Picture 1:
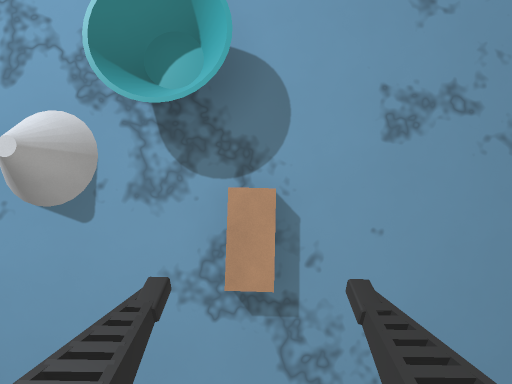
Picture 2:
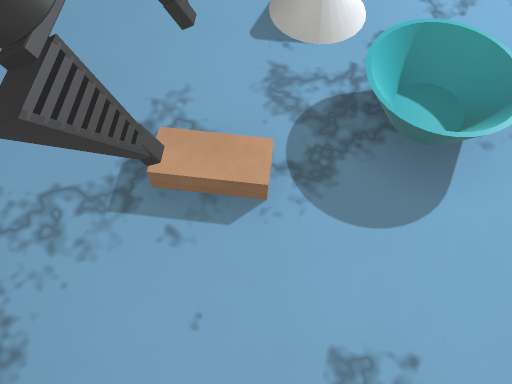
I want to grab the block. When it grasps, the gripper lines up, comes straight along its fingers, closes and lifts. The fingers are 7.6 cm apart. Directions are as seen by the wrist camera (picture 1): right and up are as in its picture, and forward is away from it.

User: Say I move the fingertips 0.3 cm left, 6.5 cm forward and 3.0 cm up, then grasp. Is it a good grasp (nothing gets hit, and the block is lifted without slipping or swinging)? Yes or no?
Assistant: No

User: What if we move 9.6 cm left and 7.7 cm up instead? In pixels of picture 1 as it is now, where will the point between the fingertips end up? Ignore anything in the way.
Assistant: (36, 106)

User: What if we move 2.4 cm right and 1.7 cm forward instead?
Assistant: (305, 272)

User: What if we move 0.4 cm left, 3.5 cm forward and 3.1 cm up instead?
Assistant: (249, 207)
